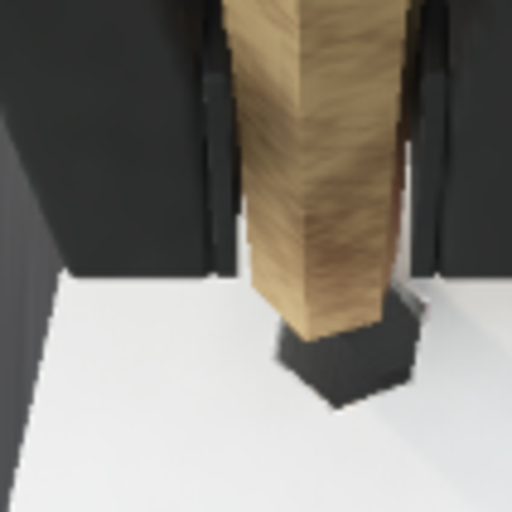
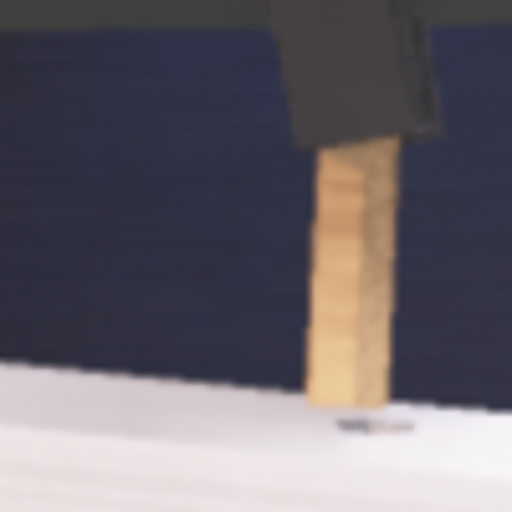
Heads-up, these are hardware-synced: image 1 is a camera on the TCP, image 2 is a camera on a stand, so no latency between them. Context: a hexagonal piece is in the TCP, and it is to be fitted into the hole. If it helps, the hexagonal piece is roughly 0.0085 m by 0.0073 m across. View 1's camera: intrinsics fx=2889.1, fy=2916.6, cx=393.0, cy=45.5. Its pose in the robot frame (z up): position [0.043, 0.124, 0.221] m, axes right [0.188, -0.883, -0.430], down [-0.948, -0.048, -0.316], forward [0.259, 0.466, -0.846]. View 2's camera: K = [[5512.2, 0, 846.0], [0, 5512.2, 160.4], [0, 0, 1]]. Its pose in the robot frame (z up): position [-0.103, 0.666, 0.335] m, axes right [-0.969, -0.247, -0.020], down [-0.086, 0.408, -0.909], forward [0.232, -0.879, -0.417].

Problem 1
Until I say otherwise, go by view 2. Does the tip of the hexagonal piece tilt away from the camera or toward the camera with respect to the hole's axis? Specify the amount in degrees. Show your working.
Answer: If it were straight, the hexagonal piece would be seen about 78° from end-on
It's seen about 89° from end-on
Its rear end leans 89 - 78 = 11° away from the camera, so its tip points toward the camera
=> toward, 11 deg
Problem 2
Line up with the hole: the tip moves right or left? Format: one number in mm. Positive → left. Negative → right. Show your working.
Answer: Tip at [346, 407], hole at [378, 426]
Gap along the axis ≈ 2.0 mm
Pushed straight in, it lands at [345, 426]
Its miss has a component of 32.4 px left
Scale that way ≈ 9.97 px/mm
Offset = 32.4 / 9.97 = 3.2 mm
=> -3.2
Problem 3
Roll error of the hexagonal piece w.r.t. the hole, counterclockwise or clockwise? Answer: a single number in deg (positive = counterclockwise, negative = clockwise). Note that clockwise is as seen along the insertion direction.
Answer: -3
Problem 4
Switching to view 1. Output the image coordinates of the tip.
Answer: [325, 268]
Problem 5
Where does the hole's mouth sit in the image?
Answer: [350, 330]
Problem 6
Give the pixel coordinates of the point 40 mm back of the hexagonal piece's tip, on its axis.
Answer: [326, 45]
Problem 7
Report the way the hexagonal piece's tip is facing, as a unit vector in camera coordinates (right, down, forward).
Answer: [-0.02, 0.31, 0.95]
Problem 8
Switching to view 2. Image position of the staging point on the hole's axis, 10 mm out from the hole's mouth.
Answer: [381, 328]
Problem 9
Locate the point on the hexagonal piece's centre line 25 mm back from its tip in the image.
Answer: [358, 158]
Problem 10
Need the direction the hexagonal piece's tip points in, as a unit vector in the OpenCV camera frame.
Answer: [-0.05, 1.00, -0.04]
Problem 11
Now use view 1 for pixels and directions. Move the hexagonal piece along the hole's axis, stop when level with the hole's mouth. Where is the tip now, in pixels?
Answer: [332, 275]
